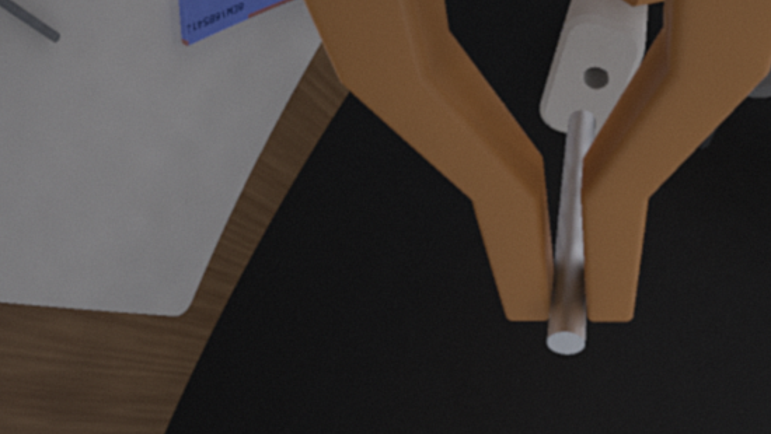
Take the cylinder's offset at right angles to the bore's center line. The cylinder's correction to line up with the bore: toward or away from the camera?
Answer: Away

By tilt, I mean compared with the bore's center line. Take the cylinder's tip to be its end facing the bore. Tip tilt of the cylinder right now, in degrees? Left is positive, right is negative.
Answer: +3.7°

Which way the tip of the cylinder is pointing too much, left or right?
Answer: It points too much to the left.

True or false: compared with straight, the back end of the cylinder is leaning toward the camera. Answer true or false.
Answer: false

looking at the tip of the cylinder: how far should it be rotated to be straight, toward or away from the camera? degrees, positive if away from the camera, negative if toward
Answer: +1.6°

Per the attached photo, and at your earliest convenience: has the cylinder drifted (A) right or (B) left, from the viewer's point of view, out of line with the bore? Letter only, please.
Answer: B

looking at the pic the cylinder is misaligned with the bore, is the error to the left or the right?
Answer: to the left

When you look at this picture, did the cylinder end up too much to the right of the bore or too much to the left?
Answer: left
